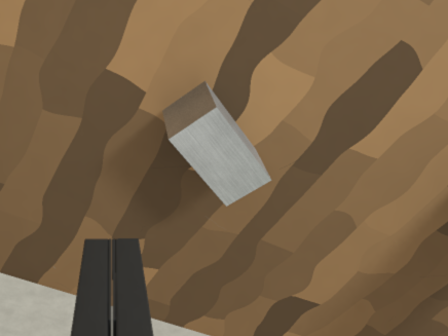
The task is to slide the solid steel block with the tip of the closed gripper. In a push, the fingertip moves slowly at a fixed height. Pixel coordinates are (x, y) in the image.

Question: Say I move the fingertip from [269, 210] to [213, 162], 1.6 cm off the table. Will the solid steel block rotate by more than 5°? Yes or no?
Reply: Yes
